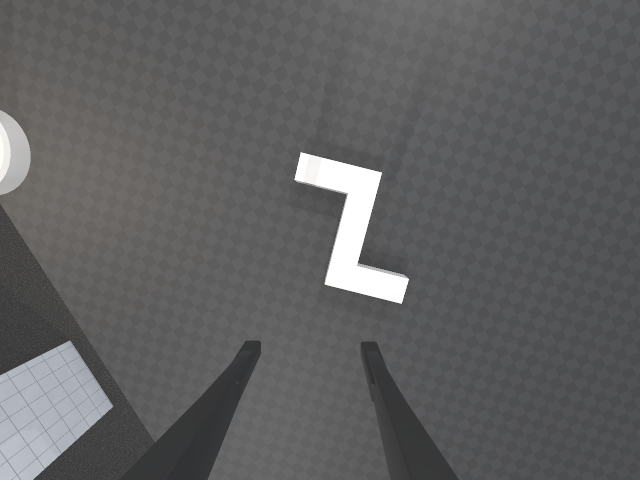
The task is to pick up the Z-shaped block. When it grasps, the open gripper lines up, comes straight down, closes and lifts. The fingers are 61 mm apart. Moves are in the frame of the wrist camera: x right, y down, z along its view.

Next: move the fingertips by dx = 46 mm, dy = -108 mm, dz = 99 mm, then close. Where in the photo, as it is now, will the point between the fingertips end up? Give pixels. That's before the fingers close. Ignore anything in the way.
(360, 198)

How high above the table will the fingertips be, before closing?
5 mm

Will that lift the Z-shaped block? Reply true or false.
true
